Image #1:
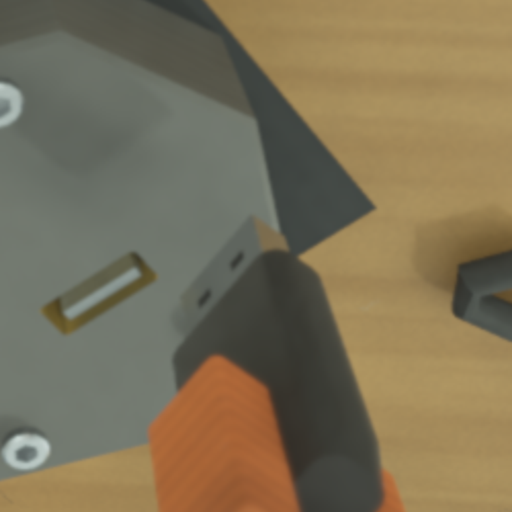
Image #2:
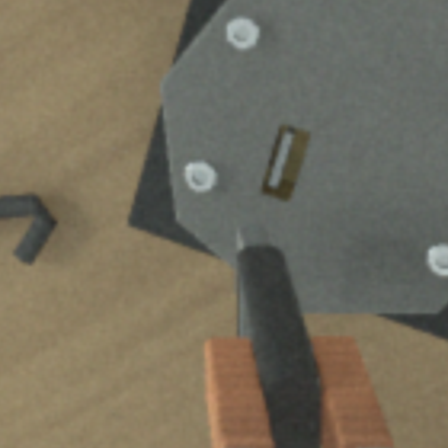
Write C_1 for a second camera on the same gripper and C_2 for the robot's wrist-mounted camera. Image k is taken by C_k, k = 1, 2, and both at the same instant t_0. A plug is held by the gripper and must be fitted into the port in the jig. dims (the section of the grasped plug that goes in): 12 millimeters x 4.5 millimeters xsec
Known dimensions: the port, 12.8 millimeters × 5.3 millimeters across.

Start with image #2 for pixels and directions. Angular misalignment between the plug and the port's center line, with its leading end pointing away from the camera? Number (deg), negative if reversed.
-1
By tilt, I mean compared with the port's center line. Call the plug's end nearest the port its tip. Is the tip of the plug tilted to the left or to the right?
The tip is tilted to the left.
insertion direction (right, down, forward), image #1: [-0.07, -0.49, 0.87]
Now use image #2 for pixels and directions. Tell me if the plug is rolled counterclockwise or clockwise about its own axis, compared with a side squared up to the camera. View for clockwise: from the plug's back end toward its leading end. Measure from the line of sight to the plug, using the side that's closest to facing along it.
clockwise
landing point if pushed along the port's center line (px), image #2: [257, 244]
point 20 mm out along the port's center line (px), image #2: [269, 198]
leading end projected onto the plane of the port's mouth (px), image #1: [216, 223]
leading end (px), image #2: [251, 258]
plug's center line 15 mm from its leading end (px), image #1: [249, 336]
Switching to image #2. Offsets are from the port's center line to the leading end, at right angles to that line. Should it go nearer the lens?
Yes
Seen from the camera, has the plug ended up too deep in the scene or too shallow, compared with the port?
Too deep
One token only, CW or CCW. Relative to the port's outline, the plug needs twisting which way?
CW
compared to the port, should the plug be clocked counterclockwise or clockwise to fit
clockwise
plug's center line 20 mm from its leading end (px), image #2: [266, 320]
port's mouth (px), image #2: [285, 163]
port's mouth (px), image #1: [98, 293]
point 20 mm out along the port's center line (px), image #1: [133, 426]
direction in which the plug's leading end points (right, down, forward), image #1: [0.06, -0.27, 0.96]
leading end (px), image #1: [231, 266]
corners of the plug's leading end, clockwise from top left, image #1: [251, 212], [285, 236], [213, 320], [178, 296]
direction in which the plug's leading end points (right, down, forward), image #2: [0.06, -0.27, 0.96]
